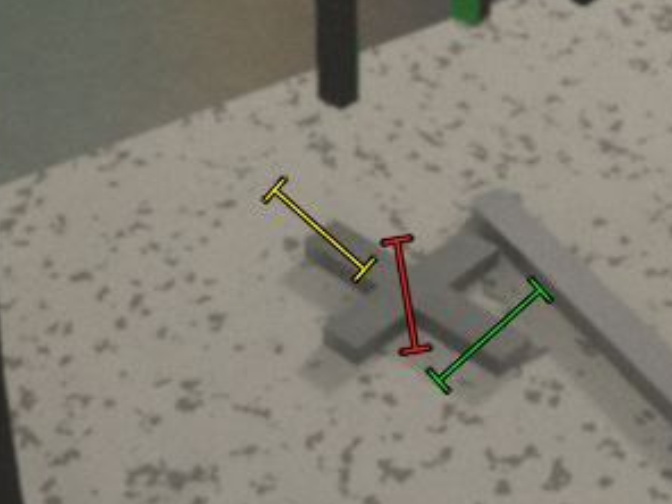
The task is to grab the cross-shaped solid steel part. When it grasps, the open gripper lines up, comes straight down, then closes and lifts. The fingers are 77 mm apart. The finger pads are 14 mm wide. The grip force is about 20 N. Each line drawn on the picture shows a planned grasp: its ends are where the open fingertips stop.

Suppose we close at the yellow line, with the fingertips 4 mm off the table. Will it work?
No
